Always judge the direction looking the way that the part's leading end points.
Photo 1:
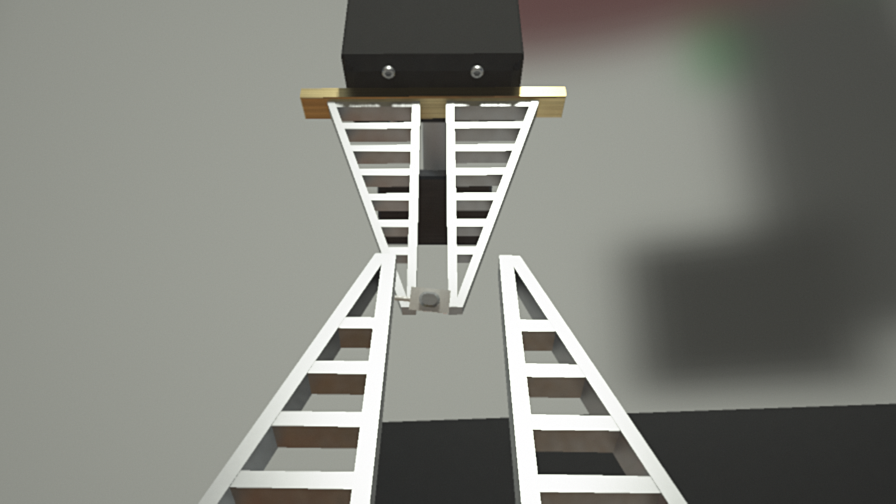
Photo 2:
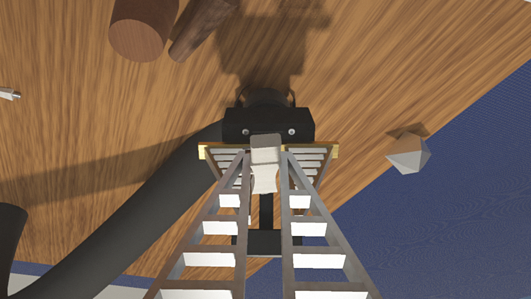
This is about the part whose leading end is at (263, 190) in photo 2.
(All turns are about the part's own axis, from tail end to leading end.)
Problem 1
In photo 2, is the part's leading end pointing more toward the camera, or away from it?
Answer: away
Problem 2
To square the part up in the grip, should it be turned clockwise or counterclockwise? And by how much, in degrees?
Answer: clockwise, 6 degrees
